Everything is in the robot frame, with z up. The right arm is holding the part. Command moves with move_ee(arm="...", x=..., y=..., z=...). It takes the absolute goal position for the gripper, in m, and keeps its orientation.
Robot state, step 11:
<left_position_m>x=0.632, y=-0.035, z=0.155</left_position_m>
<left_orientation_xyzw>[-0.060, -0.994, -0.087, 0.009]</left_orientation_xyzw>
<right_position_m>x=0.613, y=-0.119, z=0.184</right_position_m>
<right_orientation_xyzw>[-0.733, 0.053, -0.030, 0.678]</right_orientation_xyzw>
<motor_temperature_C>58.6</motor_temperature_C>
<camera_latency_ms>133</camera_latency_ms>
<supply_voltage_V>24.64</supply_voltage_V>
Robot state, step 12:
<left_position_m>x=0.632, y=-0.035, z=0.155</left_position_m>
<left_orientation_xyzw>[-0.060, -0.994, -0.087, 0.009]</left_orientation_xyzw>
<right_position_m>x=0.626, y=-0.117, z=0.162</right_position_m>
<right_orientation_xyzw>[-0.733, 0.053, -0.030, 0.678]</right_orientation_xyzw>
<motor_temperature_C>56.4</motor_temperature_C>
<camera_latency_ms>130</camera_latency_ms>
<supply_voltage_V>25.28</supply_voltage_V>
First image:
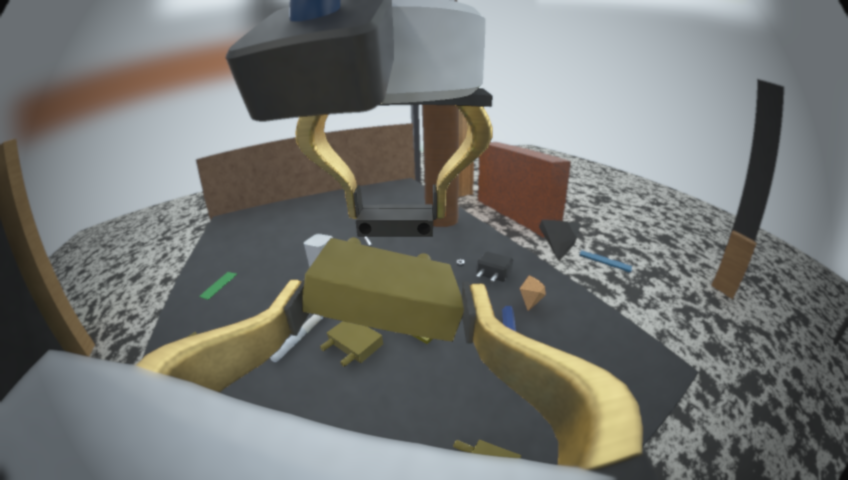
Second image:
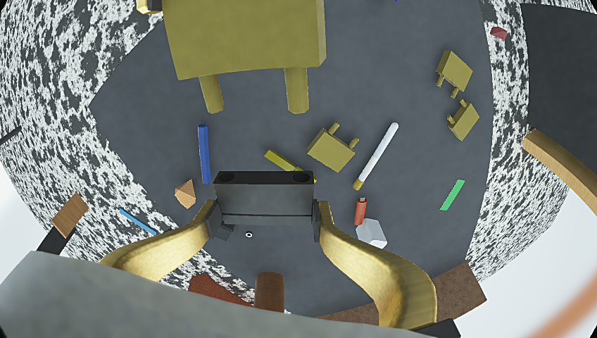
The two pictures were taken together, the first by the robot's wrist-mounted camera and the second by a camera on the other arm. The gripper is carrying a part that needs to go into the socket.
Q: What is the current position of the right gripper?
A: x=0.626, y=-0.117, z=0.162

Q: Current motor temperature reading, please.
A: 56.4 C

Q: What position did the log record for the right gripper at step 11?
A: x=0.613, y=-0.119, z=0.184
